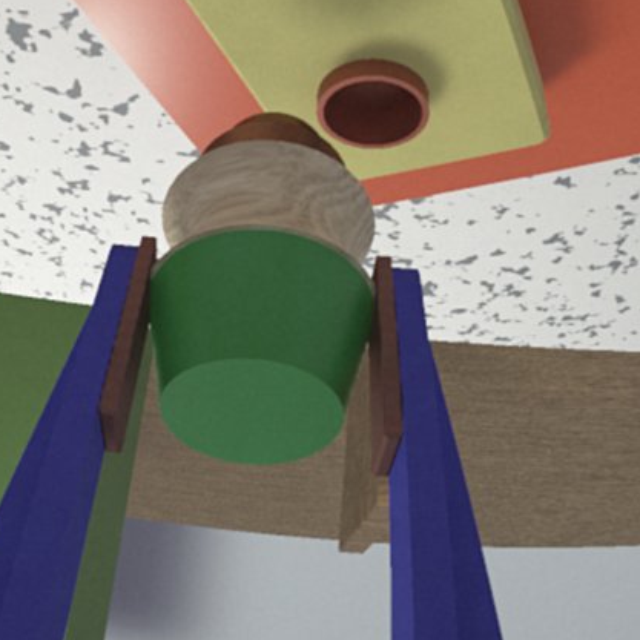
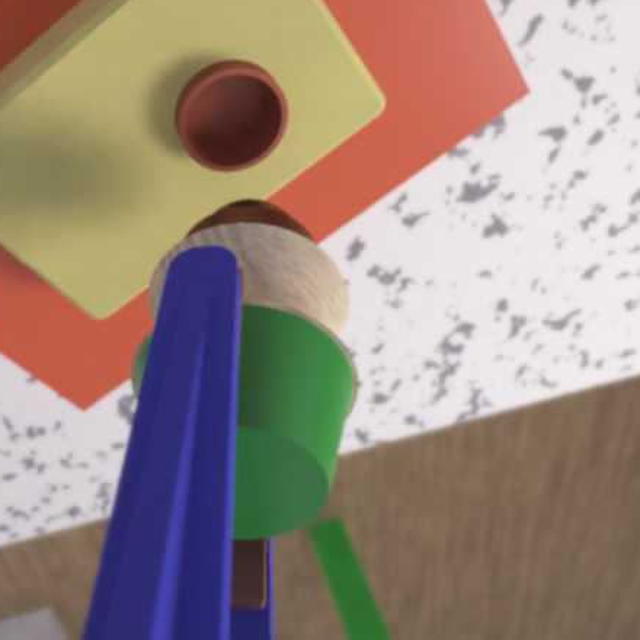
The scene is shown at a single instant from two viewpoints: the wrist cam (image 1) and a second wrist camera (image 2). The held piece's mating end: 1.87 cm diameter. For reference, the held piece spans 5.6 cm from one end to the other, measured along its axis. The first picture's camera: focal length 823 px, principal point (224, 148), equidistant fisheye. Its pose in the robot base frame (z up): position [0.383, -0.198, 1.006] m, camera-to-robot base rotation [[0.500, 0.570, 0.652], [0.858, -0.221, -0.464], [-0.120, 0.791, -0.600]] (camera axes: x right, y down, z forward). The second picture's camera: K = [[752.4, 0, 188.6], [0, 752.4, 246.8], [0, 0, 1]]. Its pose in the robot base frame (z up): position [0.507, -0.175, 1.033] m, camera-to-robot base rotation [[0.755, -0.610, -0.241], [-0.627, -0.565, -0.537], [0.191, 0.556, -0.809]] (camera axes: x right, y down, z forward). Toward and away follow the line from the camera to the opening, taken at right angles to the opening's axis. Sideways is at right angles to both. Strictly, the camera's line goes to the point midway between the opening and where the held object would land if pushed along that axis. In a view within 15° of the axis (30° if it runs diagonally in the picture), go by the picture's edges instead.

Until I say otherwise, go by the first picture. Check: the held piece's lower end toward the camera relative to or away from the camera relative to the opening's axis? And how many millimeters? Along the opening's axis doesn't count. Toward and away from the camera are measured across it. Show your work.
The first picture: tip at (274, 153), opening at (372, 114)
The second picture: tip at (250, 238), opening at (234, 122)
Let g be the gap along the axis, d the offset away from the first picture's camera, and s the offset to the right in the first picture
s ≈ -17.7 mm
In the first picture it looks 7.1 mm out along the axis: 0.76 g + 0.64 d + 0.05 s = 7.1
In the second picture it looks -8.1 mm across the axis (right is positive): 0.96 d + 0.27 s = -8.1
Solving: g = 13.4 mm, d = -3.5 mm
So: toward, 3.5 mm
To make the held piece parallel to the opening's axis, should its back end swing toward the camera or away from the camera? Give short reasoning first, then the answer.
If it were straight, the held piece would be seen about 53° from end-on
It's seen about 36° from end-on
Its back end leans 53 - 36 = 17° toward the camera, so its tip points away from the camera
So: away
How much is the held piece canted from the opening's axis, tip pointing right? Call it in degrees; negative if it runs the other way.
-2
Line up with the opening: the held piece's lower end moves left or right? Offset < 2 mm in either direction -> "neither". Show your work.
Tip at (274, 153), opening at (372, 114)
Gap along the axis ≈ 13.3 mm
Pushed straight in, it lands at (279, 97)
Its miss has a component of 93.9 px left
Scale that way ≈ 5.3 px/mm
Offset = 93.9 / 5.3 = 17.7 mm
So: right
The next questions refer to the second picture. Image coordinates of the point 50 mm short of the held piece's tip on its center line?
(239, 448)
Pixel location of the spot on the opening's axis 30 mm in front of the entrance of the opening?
(279, 201)
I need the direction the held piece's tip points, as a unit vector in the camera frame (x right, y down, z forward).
[0.10, -0.59, 0.80]
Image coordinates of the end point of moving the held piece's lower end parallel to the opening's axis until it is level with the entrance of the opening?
(234, 202)
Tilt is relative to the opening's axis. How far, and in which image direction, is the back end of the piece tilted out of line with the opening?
16° to the left
